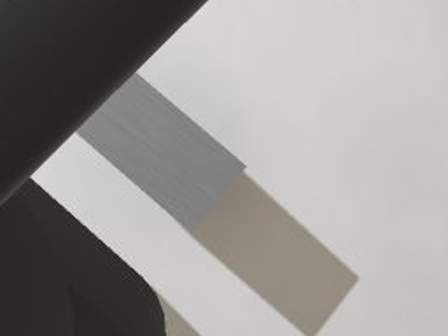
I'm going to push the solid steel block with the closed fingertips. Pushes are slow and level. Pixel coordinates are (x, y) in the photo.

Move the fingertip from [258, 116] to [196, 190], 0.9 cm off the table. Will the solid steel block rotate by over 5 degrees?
Yes.
